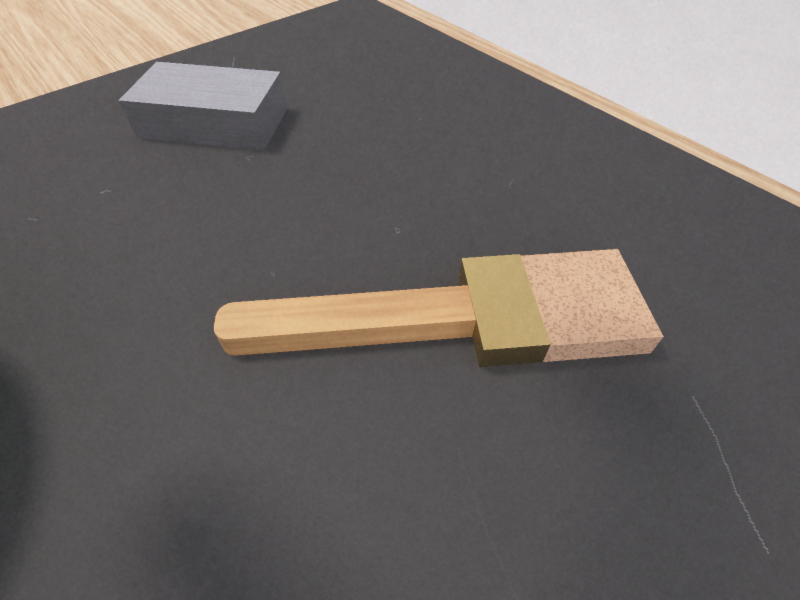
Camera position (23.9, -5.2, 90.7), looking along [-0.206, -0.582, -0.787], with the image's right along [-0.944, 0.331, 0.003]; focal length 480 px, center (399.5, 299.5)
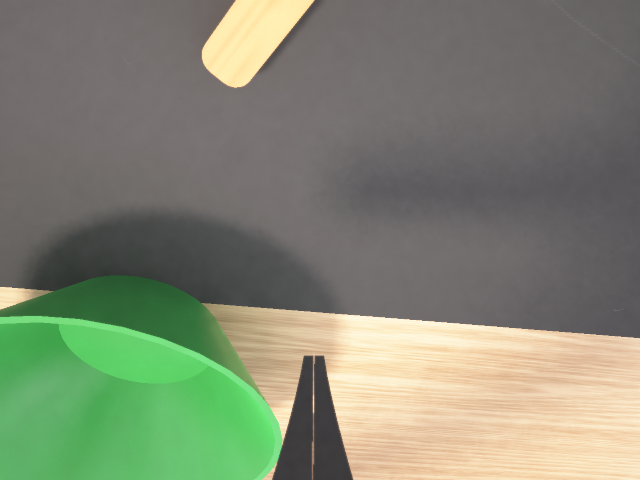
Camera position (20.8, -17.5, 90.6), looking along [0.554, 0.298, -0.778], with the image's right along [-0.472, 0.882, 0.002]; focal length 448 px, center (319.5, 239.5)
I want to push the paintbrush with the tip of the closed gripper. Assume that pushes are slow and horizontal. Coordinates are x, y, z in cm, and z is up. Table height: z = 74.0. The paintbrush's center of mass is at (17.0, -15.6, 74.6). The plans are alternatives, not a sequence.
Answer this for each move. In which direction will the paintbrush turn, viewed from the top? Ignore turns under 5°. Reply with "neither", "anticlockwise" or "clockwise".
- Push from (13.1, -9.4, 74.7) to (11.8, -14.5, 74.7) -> anticlockwise
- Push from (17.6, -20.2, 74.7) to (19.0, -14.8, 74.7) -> anticlockwise
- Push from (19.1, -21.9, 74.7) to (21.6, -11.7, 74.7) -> anticlockwise
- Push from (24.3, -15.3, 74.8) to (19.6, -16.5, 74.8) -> clockwise
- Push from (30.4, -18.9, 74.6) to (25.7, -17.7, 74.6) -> neither
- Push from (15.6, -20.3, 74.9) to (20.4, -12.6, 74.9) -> anticlockwise
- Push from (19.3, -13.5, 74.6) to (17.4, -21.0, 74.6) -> clockwise
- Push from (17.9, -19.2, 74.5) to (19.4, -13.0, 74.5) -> anticlockwise
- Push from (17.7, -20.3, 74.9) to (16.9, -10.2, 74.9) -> anticlockwise
